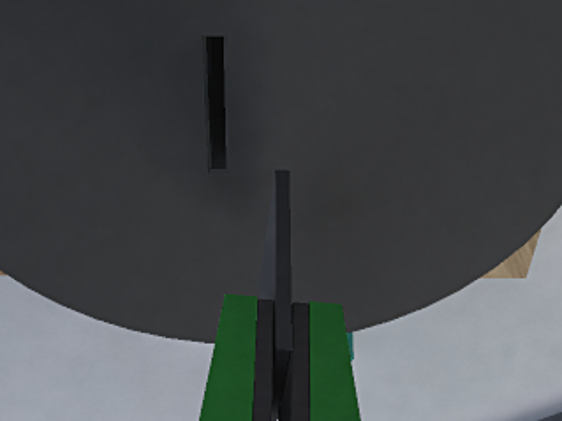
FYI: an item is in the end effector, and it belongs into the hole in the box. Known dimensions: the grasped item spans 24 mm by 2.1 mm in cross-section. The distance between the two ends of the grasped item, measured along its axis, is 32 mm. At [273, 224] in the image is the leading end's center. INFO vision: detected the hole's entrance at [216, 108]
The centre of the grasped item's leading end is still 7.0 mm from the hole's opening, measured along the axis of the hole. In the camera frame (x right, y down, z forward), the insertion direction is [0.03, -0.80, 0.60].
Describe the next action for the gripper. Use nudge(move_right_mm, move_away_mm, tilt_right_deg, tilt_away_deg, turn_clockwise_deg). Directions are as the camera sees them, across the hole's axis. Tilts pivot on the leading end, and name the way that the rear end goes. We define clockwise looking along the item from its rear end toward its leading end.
nudge(-8.9, -16.6, 0, -3, -5)

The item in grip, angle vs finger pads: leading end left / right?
Left

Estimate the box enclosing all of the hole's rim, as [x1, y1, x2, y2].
[205, 38, 226, 171]

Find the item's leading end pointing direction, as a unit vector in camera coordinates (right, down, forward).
[0.02, -0.83, 0.56]

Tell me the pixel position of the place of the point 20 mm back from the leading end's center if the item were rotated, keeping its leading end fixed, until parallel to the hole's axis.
[274, 324]

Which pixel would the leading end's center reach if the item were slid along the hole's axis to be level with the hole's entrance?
[273, 193]
